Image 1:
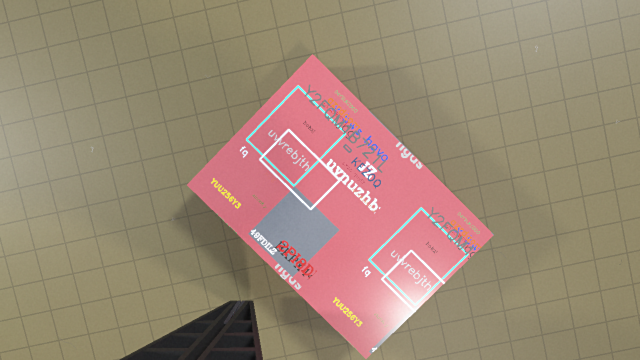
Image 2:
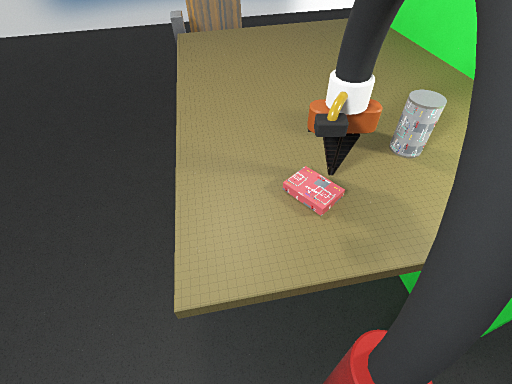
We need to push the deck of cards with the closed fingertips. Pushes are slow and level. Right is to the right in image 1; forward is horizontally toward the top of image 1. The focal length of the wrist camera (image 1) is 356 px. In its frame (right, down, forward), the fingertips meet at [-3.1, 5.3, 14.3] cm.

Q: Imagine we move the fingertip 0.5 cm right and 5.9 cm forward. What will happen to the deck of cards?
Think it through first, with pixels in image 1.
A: The push goes from [241, 313] to [252, 166].
In image 1, it goes mostly up.
The center of mass is at [338, 206].
The push's line passes left of the center of mass.
Pushing up, left of the center of mass, turns it clockwise.
Answer: It slides, and turns clockwise by about 30° (seen from above).
